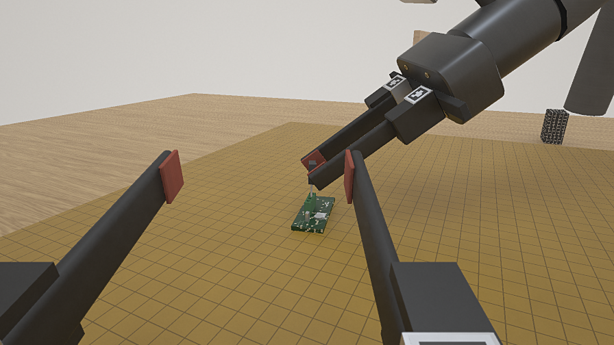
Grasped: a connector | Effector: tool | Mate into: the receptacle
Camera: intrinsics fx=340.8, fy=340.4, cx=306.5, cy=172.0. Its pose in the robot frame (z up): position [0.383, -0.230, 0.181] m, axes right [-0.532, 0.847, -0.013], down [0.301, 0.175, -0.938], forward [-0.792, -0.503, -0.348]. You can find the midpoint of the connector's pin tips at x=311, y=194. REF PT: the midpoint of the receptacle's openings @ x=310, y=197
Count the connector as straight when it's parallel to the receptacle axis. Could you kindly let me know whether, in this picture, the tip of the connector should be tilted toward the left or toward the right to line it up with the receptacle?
The tip should be tilted toward the right.
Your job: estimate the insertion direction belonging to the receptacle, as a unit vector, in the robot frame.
[0.00, 0.00, -1.00]
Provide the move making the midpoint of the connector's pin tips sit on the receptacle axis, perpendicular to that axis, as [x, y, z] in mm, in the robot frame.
[2.3, 0.4, 0.0]
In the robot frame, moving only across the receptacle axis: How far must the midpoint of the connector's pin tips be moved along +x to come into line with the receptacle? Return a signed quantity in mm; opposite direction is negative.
+2.3
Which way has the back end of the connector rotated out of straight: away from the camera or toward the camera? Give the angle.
Away from the camera, 10°
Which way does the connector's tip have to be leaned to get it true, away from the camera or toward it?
Away
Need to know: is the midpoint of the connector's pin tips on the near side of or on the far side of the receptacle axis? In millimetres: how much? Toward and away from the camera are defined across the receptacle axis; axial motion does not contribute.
2.2 mm to the far side
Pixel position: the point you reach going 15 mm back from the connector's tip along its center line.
x=311, y=177
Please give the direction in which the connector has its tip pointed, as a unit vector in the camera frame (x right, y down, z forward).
[-0.04, 0.98, 0.18]
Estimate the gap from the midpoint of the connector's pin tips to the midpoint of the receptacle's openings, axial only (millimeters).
1.6
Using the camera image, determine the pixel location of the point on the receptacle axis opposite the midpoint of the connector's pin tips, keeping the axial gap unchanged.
x=310, y=195
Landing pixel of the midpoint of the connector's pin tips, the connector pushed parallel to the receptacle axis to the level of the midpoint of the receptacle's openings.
x=311, y=196
